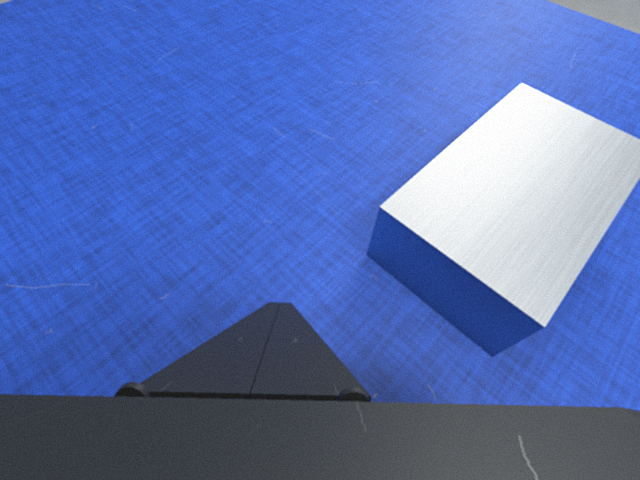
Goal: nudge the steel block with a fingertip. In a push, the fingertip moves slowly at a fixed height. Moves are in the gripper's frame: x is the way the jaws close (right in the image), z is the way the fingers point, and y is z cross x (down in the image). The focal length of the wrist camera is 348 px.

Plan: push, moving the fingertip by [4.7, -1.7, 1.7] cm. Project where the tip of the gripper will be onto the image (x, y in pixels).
[413, 255]

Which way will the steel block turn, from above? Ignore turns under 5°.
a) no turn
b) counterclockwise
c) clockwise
a

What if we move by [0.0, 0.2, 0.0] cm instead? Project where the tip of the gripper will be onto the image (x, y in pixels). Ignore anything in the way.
[280, 321]

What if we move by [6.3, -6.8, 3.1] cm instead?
[457, 116]
